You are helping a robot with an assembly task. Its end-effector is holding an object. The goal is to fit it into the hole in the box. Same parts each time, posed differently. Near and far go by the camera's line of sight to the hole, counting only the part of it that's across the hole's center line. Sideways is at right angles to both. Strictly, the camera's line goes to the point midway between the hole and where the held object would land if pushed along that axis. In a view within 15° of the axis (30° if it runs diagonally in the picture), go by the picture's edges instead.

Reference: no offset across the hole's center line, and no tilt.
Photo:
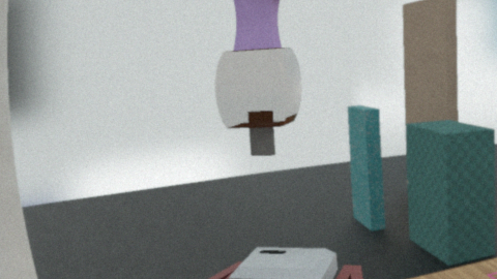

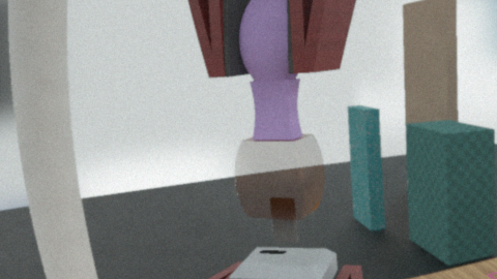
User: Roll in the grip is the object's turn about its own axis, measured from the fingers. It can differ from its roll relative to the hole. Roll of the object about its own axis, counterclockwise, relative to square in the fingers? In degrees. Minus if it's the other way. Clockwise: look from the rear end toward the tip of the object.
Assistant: 0
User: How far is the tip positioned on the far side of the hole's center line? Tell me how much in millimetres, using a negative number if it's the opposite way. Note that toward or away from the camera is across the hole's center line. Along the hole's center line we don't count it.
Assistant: -5
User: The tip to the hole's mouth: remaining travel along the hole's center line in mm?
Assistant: 4 mm

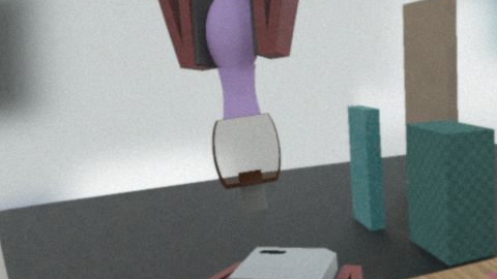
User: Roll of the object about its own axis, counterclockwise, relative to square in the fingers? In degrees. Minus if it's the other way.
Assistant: 18
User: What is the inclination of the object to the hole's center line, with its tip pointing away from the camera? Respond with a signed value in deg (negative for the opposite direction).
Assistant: -6
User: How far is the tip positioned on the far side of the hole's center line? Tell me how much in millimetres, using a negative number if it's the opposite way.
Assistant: 12
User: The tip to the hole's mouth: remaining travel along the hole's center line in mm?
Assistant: 7 mm

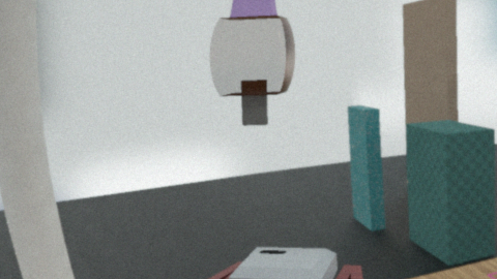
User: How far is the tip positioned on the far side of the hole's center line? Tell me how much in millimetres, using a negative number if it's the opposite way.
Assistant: -1
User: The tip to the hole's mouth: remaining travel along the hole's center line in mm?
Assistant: 30 mm

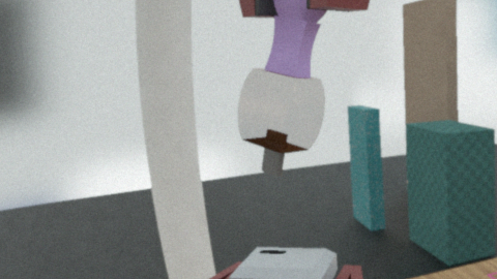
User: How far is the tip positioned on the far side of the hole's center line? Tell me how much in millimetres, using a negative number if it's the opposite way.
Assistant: 4
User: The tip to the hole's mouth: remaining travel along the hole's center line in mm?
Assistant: 18 mm

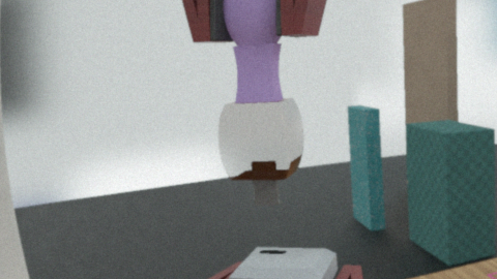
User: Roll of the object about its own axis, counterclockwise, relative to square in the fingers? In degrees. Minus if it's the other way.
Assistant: -1
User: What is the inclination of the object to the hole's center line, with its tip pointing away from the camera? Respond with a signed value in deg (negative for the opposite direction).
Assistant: 0
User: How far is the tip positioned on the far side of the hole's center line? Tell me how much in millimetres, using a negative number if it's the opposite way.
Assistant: 0
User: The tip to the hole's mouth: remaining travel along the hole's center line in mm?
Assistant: 12 mm

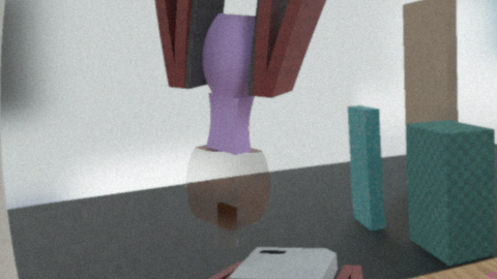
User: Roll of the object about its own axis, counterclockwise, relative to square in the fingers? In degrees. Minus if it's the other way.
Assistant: -20
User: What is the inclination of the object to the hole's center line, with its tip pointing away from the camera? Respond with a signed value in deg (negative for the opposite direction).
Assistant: 5
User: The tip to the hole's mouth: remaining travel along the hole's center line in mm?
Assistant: 2 mm

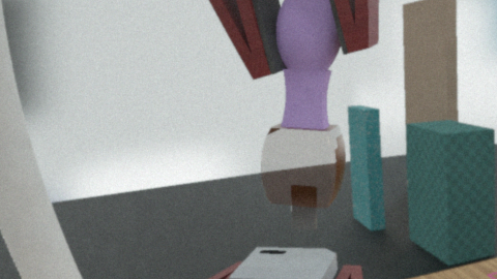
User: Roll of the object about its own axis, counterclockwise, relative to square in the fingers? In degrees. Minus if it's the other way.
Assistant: 1
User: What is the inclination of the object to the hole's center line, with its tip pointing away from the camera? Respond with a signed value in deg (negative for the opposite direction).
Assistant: 2
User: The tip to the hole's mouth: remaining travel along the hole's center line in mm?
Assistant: 6 mm
